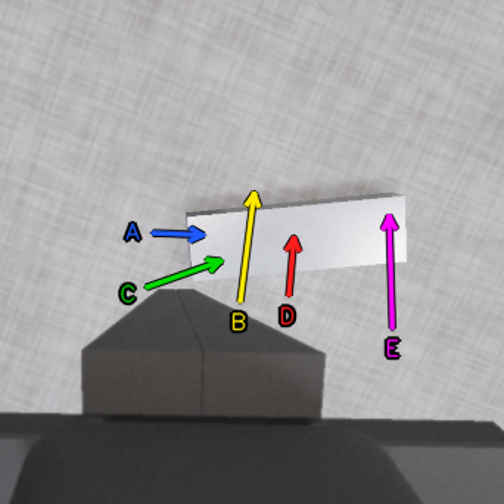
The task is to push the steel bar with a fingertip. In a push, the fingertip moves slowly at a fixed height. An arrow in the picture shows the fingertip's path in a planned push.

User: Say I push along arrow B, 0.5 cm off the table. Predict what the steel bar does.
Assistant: It slides, and turns clockwise by about 45° (seen from above).
